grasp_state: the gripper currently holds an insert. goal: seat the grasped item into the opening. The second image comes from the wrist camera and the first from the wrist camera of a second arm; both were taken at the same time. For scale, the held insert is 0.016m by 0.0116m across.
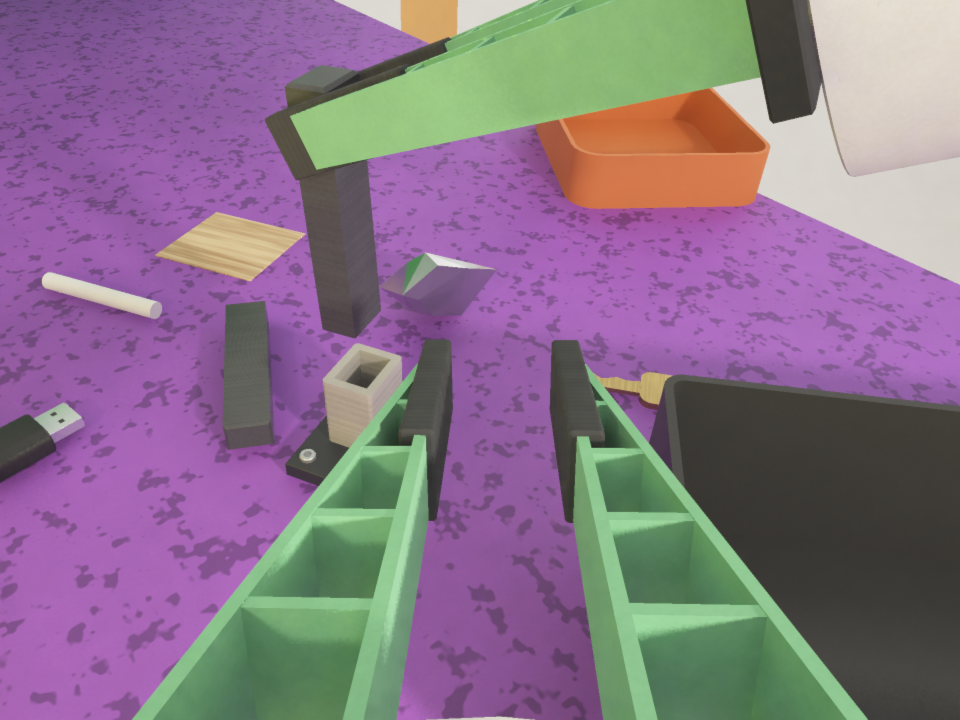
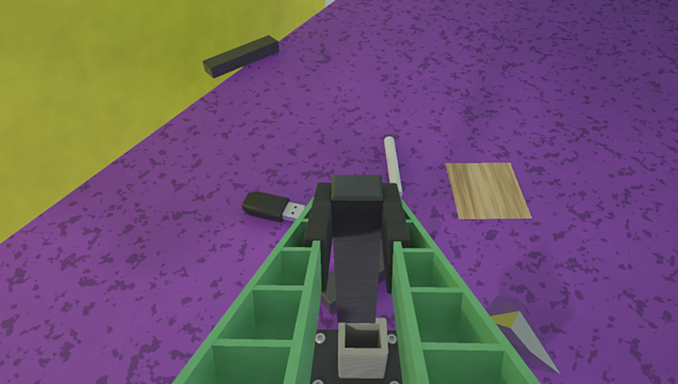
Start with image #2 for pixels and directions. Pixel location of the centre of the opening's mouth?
(362, 335)
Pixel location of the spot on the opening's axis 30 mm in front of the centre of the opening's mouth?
(364, 302)
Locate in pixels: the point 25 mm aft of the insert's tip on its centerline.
(356, 278)
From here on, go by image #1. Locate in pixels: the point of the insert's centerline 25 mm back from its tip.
(344, 253)
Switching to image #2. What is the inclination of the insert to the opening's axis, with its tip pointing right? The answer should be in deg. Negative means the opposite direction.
1
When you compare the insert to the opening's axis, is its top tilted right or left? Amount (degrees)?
1° left
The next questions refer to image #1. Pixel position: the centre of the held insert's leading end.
(352, 322)
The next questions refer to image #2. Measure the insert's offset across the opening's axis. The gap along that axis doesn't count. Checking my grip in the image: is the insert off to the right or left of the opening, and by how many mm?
Left, 3.4 mm
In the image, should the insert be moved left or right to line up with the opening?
Right
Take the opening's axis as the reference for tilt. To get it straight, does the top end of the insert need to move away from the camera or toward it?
Toward
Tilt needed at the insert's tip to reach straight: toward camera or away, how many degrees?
Away, 2°
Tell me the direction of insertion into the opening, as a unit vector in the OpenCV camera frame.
[0.01, 0.69, 0.73]
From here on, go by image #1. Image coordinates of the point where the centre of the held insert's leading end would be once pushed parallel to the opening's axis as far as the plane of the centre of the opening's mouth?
(356, 374)
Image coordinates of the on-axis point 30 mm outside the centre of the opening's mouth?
(357, 293)
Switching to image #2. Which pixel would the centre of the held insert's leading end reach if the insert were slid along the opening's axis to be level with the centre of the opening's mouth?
(355, 334)
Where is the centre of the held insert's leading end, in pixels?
(356, 312)
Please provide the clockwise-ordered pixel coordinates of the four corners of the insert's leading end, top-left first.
(340, 302), (372, 302), (373, 322), (339, 321)
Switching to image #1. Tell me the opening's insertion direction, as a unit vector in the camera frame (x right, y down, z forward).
[-0.04, 0.78, 0.62]
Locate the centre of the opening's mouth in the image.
(362, 368)
